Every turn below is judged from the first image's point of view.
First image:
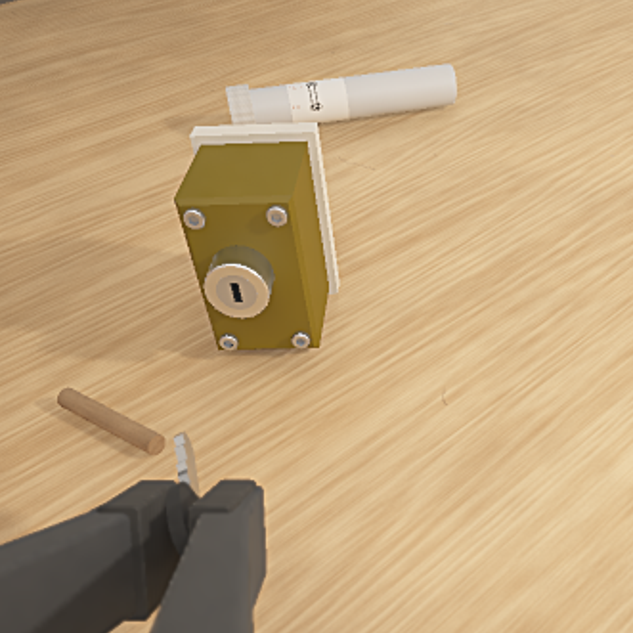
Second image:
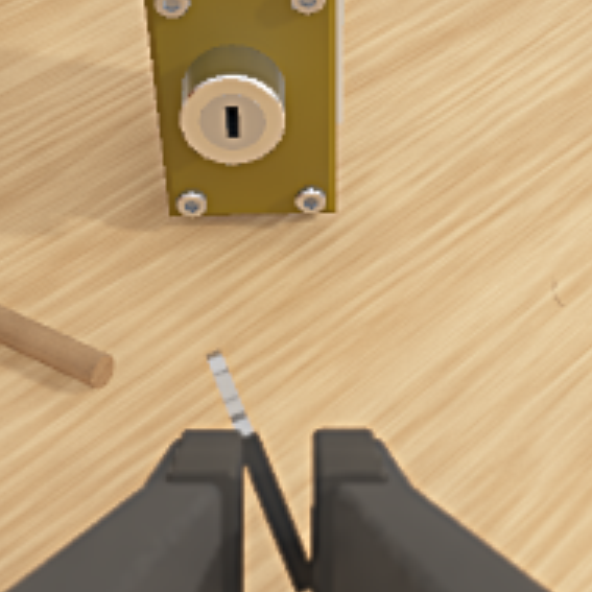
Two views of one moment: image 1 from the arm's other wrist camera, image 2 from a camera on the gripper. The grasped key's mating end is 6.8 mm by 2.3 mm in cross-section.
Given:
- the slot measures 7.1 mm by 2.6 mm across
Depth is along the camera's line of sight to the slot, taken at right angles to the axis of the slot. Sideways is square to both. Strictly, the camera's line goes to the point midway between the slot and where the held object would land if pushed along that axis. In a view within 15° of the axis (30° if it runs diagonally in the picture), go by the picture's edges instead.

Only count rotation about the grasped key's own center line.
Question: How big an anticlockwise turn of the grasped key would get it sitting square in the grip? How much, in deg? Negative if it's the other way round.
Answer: -13
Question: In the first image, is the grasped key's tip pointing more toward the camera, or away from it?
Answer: Away
